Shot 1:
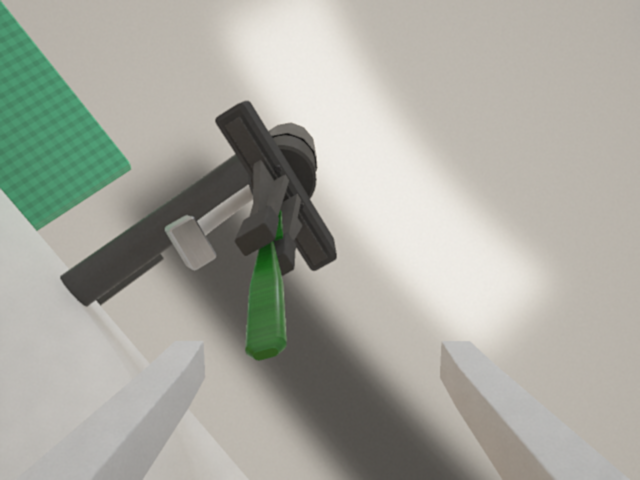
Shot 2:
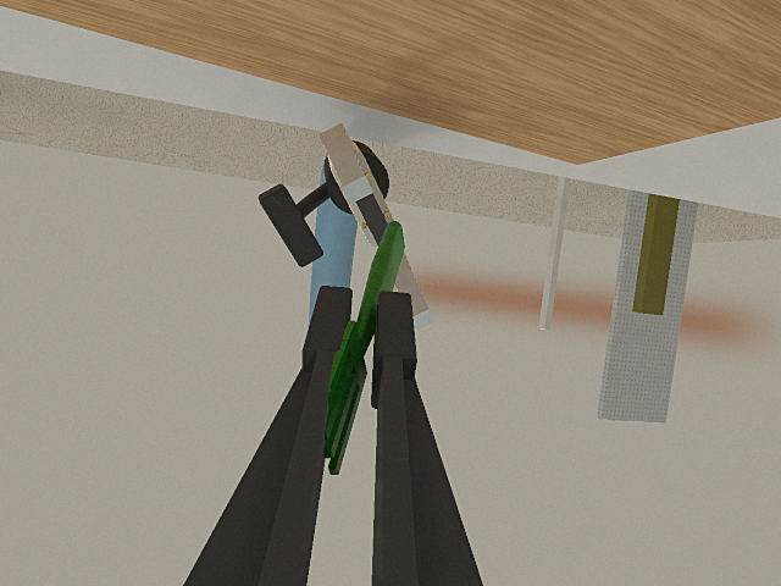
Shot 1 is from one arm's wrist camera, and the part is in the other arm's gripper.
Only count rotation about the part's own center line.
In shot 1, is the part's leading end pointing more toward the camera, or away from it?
Toward

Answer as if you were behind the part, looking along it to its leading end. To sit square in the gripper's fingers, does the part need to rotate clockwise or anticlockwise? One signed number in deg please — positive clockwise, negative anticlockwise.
15

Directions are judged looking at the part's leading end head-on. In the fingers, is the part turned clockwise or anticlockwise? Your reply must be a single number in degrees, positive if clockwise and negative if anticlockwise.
15

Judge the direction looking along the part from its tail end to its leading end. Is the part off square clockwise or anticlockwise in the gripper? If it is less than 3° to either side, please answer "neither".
Anticlockwise

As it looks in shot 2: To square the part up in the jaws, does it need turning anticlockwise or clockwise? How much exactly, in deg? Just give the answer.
15° clockwise
